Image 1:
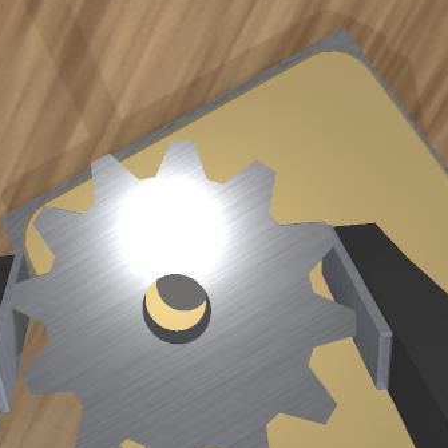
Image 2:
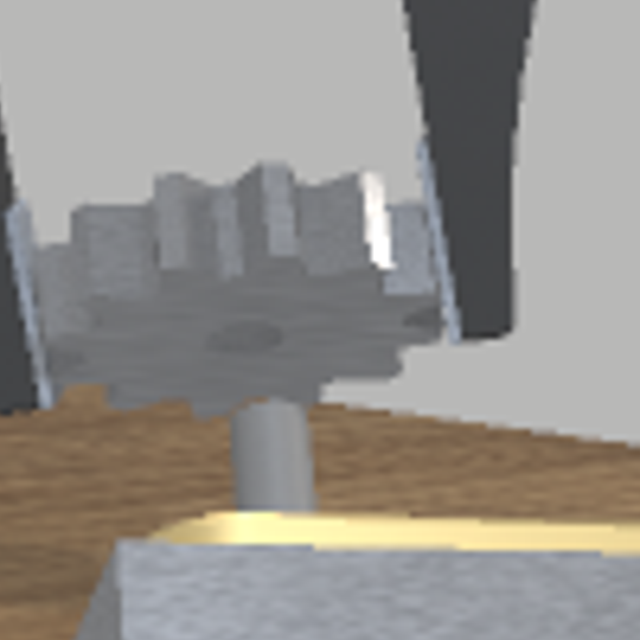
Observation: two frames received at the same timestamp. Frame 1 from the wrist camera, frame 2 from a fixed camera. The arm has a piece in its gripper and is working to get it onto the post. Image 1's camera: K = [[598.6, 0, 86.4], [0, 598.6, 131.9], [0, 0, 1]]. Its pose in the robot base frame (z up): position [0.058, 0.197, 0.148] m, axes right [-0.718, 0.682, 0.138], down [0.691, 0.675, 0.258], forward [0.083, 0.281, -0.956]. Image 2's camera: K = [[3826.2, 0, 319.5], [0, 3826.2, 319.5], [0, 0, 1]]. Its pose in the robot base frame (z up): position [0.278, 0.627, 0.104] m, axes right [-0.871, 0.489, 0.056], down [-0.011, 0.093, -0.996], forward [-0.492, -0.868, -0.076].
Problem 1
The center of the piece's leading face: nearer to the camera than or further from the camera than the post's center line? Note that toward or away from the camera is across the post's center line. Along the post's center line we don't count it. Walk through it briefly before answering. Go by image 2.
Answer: Leading end at [244, 339], post at [268, 419]
Gap along the axis ≈ 9.2 mm
Pushed straight on, it lands at [251, 412]
Its miss has a component of 7.8 px nearer to the camera
Scale that way ≈ 3.98 px/mm
Offset = 7.8 / 3.98 = 2.0 mm
=> nearer
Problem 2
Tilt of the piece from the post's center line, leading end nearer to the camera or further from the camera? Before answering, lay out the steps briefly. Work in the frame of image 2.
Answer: Leading end at [244, 339]
10 mm back along its center line: [236, 259]
If it were straight, that would be at [238, 262]
The difference has a component of 3.4 px nearer to the camera
At about 4.23 px/mm, that's 3.4 / 4.23 = 0.8 mm
Its back end leans asin(0.8 / 10) = 5° that way, so its leading end points further from the camera
=> further
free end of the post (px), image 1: [183, 283]
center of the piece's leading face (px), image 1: [175, 299]
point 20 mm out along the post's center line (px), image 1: [185, 283]
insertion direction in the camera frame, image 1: [0.14, 0.24, 0.96]
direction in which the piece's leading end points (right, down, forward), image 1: [0.14, 0.16, 0.98]
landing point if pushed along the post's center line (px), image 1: [175, 297]
